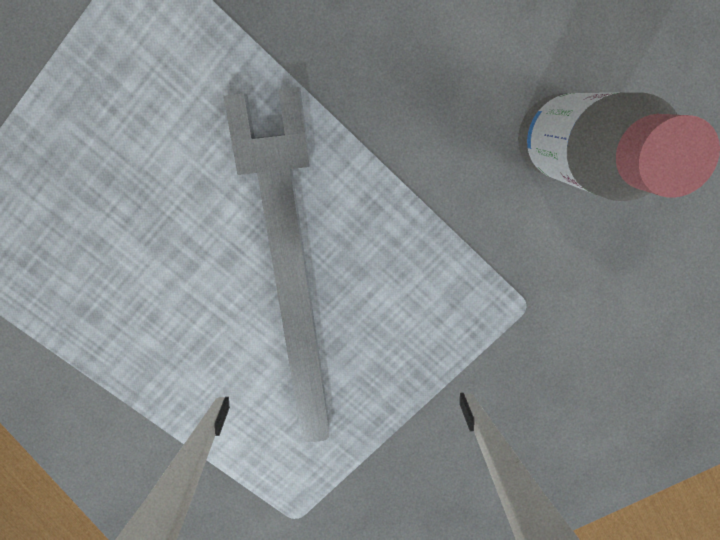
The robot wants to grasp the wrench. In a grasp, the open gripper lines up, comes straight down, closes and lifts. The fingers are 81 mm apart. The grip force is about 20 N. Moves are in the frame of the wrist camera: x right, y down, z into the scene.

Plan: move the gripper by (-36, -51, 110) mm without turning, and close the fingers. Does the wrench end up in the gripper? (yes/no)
yes

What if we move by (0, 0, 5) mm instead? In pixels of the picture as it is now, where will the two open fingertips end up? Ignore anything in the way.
(232, 398) and (456, 394)

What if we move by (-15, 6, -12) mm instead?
(175, 429) and (422, 424)
